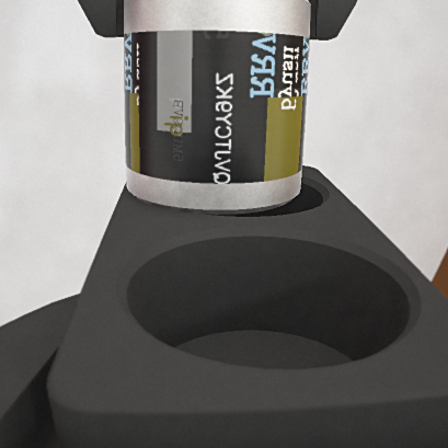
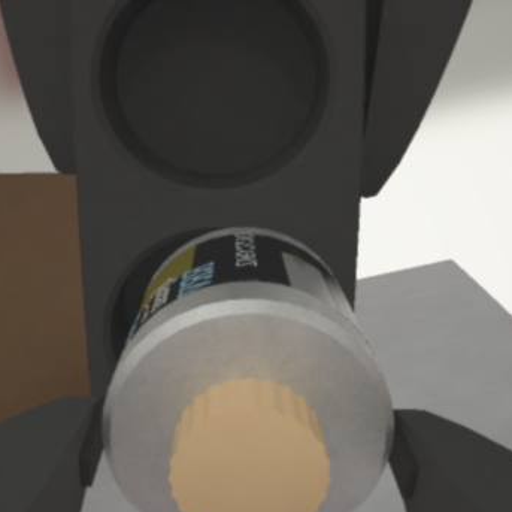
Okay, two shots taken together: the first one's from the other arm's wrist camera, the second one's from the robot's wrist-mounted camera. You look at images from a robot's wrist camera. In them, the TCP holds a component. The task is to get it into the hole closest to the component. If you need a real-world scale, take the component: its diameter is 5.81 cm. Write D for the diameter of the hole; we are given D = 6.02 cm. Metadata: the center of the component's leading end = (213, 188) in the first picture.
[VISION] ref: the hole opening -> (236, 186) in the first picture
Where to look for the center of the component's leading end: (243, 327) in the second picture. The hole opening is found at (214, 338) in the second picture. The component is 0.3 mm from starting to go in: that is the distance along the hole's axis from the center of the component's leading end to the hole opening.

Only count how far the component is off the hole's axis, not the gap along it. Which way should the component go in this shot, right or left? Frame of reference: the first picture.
It should go right.
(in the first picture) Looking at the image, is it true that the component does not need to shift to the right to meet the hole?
No
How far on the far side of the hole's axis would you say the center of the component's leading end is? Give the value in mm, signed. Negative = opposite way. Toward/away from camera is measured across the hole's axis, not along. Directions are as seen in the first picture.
-4
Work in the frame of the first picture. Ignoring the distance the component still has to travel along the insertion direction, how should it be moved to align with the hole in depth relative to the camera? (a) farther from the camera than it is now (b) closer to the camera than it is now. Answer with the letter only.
a
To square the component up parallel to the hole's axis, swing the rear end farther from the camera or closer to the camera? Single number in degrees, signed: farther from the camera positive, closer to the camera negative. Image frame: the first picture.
0
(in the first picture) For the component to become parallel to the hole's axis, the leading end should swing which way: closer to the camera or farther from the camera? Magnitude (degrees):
0°
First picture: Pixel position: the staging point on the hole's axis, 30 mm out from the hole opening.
(238, 99)
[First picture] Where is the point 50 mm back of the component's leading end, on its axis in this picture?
(216, 38)
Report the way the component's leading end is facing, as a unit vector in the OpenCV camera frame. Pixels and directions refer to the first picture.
[-0.02, 0.92, 0.40]
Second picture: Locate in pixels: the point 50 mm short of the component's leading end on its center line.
(247, 411)
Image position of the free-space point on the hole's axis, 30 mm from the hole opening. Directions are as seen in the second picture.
(212, 385)
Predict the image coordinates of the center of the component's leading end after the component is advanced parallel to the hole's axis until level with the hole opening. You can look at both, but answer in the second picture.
(243, 327)
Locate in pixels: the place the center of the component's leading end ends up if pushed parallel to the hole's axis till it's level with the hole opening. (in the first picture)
(213, 189)
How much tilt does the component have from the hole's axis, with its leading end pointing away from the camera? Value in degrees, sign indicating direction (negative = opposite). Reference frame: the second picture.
0
